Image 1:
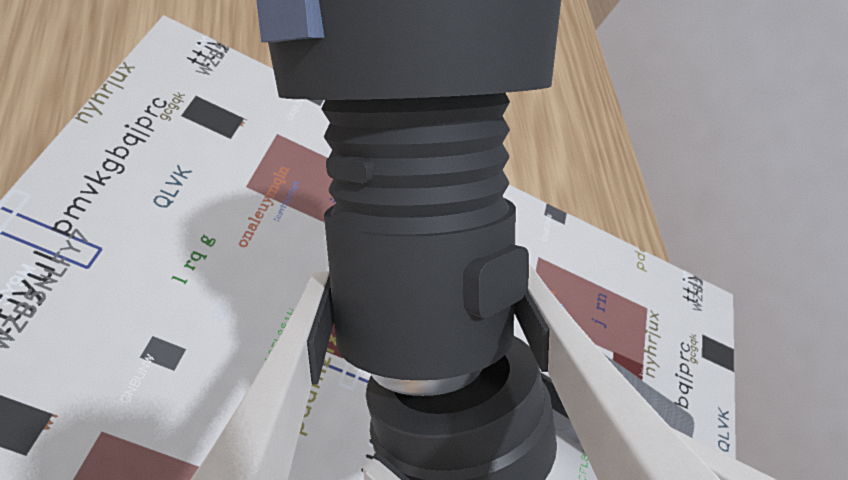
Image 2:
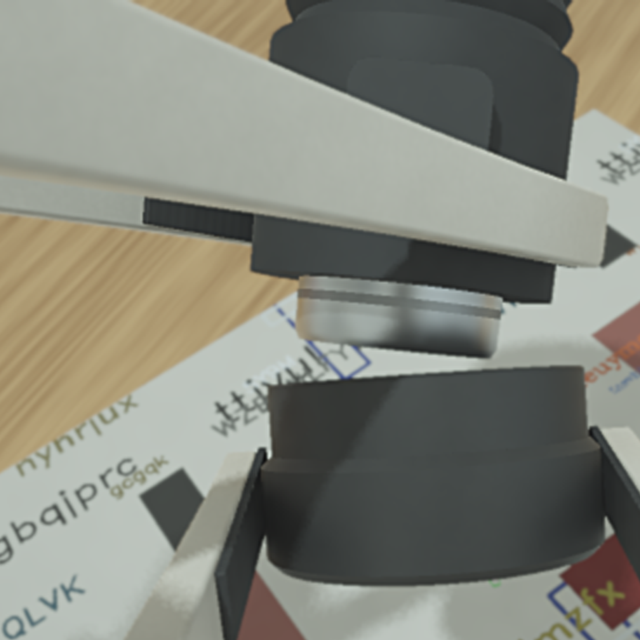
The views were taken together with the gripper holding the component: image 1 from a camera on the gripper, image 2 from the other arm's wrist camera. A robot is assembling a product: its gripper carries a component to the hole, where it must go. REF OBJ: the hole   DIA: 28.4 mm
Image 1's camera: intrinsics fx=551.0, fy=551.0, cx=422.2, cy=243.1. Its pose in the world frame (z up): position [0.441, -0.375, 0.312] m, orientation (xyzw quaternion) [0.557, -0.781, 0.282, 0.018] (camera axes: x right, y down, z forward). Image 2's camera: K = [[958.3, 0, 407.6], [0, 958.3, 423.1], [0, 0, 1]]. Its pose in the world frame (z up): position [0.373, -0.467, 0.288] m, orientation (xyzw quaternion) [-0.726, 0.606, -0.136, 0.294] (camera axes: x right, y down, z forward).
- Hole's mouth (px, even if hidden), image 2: x=424, y=375

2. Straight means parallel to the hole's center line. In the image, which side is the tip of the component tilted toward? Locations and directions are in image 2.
Left
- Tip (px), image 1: x=426, y=363
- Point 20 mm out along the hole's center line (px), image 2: x=415, y=225
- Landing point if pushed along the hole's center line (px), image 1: x=429, y=377

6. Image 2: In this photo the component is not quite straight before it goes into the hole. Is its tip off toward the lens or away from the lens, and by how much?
Away from the lens, 4°

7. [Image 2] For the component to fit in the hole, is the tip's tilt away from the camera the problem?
Yes

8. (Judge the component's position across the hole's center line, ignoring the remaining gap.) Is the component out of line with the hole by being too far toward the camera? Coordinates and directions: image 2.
No

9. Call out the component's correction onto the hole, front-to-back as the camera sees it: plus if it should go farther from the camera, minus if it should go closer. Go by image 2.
-4 mm
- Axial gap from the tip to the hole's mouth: 4 mm
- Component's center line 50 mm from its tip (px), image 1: x=417, y=152
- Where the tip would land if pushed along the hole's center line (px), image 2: x=396, y=377
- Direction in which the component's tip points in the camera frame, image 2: [-0.11, 0.99, 0.10]
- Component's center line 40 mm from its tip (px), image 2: x=426, y=49
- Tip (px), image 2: x=394, y=348
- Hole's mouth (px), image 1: x=450, y=373
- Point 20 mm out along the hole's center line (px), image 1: x=434, y=300
